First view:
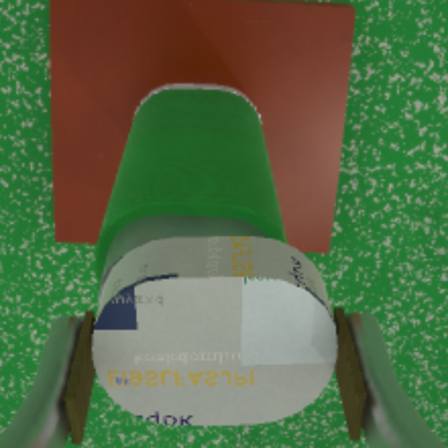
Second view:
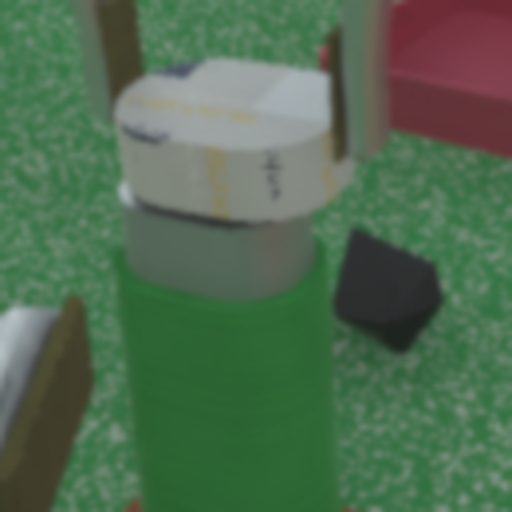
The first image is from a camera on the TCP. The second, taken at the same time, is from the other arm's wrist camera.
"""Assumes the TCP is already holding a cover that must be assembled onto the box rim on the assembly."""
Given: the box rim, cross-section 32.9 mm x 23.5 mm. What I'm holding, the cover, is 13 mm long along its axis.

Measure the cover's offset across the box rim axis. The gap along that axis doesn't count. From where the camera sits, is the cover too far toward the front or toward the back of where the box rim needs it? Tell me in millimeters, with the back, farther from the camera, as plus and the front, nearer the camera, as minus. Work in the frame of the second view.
-0.9 mm
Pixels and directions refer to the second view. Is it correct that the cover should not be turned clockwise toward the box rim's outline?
No
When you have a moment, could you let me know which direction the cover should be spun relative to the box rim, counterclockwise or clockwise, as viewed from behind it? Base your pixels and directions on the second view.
Clockwise
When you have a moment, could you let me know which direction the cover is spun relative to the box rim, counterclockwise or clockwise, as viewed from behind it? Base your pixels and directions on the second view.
Counterclockwise
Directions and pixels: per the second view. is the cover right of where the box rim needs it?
yes
